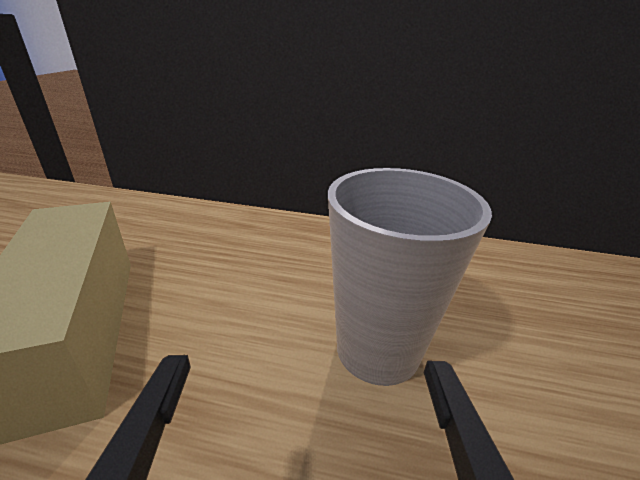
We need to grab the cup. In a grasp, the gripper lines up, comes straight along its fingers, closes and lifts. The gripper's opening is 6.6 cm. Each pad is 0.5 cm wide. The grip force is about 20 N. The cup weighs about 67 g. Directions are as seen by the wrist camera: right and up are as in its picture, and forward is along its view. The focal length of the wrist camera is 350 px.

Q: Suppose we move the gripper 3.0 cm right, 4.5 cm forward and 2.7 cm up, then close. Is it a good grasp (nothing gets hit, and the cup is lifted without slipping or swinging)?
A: No.

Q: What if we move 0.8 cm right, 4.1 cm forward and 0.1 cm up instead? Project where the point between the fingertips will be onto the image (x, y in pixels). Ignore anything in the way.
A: (332, 324)

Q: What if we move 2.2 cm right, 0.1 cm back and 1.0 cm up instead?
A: (389, 329)

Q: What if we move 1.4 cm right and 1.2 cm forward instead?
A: (354, 350)

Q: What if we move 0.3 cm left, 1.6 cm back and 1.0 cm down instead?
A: (292, 427)

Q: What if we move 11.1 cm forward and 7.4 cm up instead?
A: (314, 173)

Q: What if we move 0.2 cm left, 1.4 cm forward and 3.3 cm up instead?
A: (303, 244)

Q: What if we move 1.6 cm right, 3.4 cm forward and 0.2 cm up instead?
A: (352, 326)
